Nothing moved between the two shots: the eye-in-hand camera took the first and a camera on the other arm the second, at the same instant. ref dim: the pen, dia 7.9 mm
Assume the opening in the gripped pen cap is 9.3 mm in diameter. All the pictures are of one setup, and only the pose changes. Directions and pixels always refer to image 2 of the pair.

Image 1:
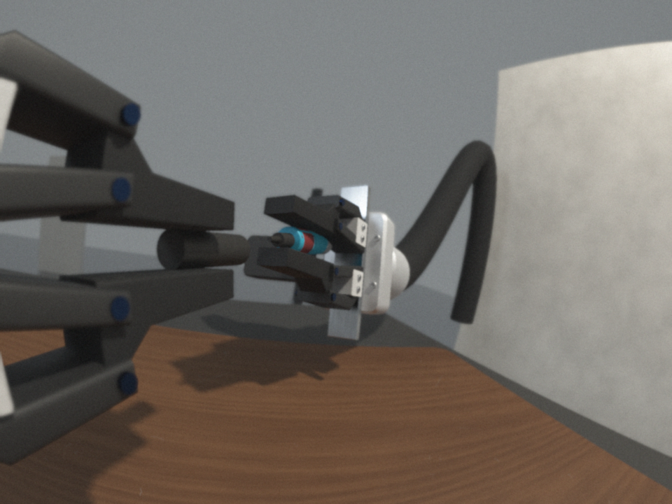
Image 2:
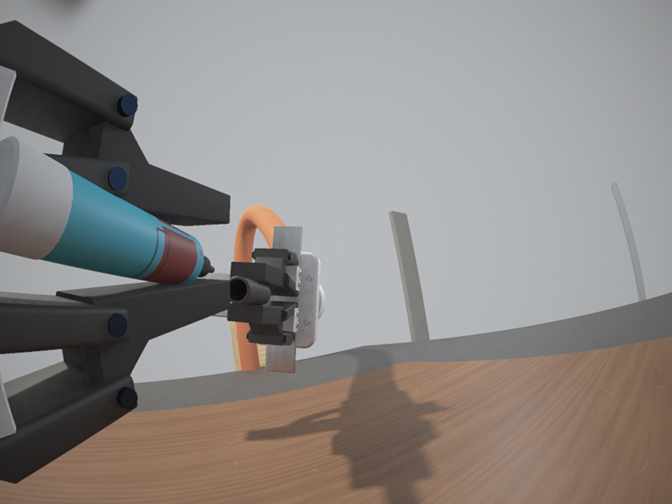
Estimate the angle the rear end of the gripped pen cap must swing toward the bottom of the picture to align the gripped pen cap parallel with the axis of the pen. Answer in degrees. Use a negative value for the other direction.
0
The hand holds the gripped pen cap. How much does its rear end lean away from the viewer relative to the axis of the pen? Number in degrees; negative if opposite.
0
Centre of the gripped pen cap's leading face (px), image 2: (236, 290)
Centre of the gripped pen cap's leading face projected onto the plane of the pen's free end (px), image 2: (209, 284)

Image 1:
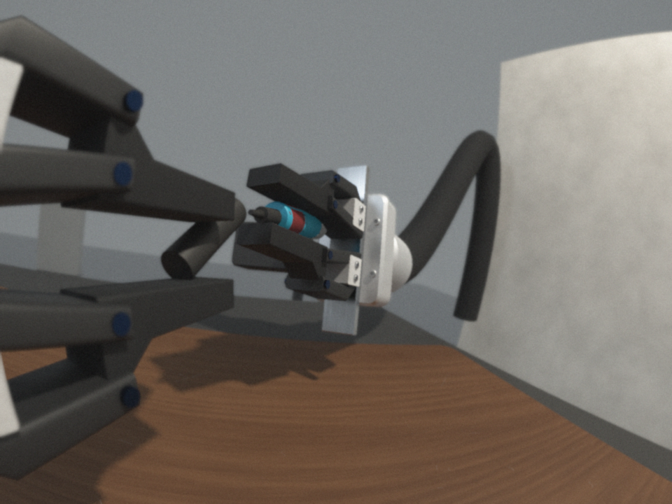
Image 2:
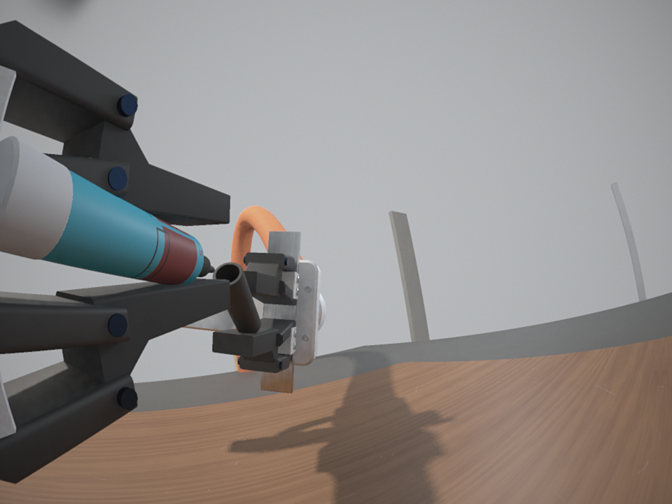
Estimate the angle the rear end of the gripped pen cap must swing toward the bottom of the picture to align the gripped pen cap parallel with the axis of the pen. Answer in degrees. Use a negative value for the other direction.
-32
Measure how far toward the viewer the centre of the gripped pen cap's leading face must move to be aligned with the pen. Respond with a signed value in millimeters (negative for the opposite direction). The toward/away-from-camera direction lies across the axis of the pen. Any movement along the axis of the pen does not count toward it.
-2
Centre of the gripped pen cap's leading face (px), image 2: (227, 273)
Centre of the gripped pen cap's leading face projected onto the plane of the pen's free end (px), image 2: (218, 270)
